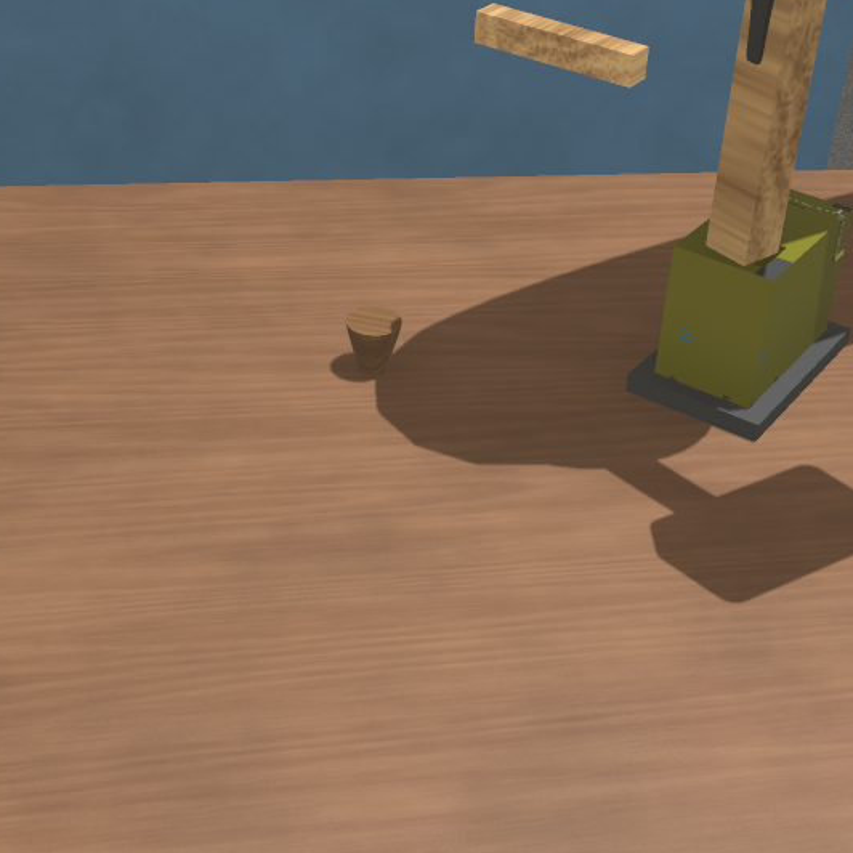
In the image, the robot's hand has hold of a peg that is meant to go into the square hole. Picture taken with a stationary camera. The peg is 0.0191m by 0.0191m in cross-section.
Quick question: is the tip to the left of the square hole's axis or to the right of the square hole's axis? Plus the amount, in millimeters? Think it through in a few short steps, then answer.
Tip at (741, 249), square hole at (749, 248)
Gap along the axis ≈ 0.2 mm
Pushed straight in, it lands at (741, 249)
Its miss has a component of 7.6 px to the left
Scale that way ≈ 2.71 px/mm
Offset = 7.6 / 2.71 = 2.8 mm
Answer: Left, 2.8 mm
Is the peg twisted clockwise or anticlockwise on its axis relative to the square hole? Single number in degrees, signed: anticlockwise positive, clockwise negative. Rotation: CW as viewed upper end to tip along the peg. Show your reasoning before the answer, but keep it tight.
Across its tip, its midline runs from (722, 238) to (761, 259)
Matched to the square hole, that would run from (718, 241) to (765, 257)
So it's rolled about 16° clockwise
Answer: -16
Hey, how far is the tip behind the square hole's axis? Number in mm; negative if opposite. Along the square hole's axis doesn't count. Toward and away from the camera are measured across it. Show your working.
Tip at (741, 249), square hole at (749, 248)
Gap along the axis ≈ 0.2 mm
Pushed straight in, it lands at (741, 249)
Its miss has a component of 1.9 px toward the viewer
Scale that way ≈ 1.2 px/mm
Offset = 1.9 / 1.2 = 1.6 mm
Answer: -1.6
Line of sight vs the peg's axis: 63°
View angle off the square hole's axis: 64°
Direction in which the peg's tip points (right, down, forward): [-0.07, 0.84, 0.54]
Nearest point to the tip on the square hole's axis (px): (749, 248)
